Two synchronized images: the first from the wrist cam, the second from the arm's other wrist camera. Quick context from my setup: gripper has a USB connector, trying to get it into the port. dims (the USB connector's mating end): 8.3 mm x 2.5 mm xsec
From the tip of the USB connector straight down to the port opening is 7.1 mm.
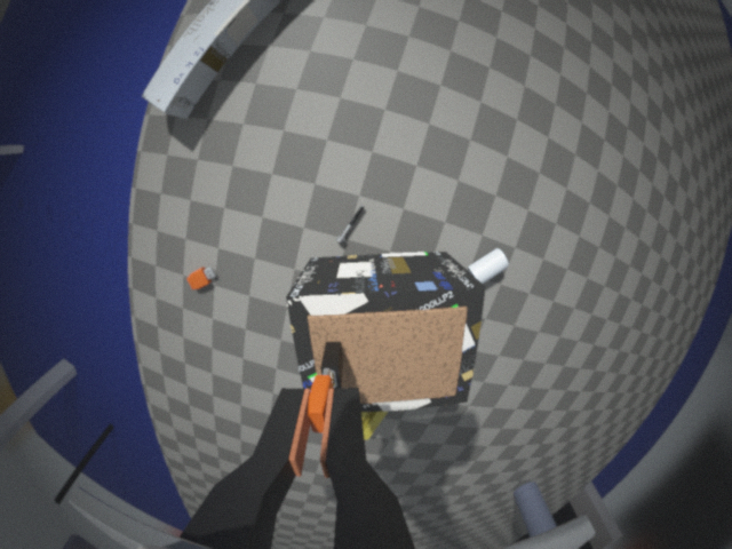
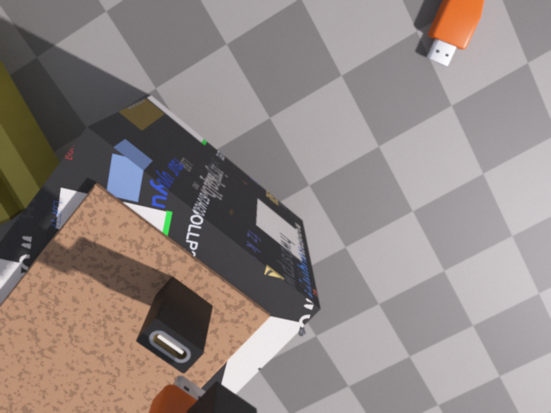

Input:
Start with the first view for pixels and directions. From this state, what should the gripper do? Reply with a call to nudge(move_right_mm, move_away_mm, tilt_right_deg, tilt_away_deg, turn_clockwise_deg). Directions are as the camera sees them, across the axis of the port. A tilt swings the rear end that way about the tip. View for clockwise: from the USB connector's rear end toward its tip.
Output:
nudge(1.3, 7.4, 3, -2, 0)
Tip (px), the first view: x=328, y=375
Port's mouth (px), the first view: x=330, y=379
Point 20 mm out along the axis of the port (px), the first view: x=326, y=412
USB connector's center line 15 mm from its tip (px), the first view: x=321, y=403
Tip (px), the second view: x=191, y=387
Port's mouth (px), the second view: x=170, y=346
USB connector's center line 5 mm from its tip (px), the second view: x=188, y=403
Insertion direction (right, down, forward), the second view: [-0.02, -0.31, 0.95]
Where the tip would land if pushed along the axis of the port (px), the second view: x=196, y=366
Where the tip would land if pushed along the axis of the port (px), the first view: x=329, y=365
